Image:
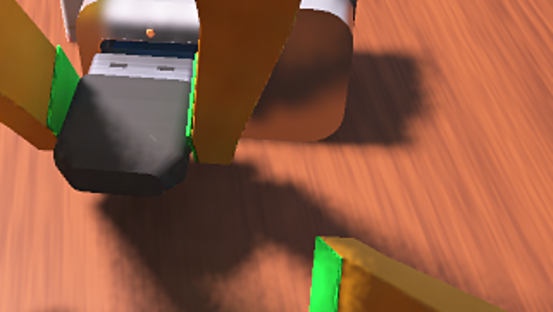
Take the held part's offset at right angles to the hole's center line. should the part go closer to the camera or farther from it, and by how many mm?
farther from the camera, 1.6 mm
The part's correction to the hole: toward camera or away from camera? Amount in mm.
Away from camera, 1.6 mm.
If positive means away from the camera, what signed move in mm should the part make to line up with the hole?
+1.6 mm
